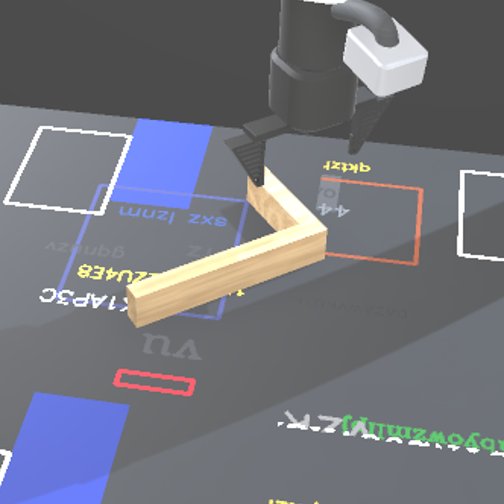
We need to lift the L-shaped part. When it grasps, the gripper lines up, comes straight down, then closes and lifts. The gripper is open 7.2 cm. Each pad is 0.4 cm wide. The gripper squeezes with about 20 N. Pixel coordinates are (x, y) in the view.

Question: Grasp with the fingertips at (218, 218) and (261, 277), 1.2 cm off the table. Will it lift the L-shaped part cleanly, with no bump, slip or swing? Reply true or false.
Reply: true
